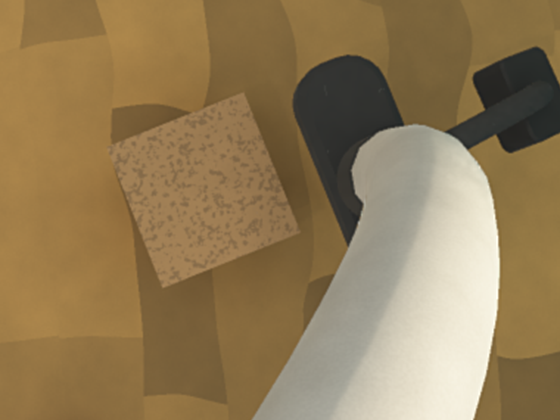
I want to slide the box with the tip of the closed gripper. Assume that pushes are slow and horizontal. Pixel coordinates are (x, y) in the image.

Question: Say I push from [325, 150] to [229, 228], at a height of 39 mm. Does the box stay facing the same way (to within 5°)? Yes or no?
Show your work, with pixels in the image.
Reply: In the image, it goes mostly left.
The center of mass is at [202, 192].
The push's line passes below the center of mass.
Pushing left, below the center of mass, turns it clockwise.
Answer: No
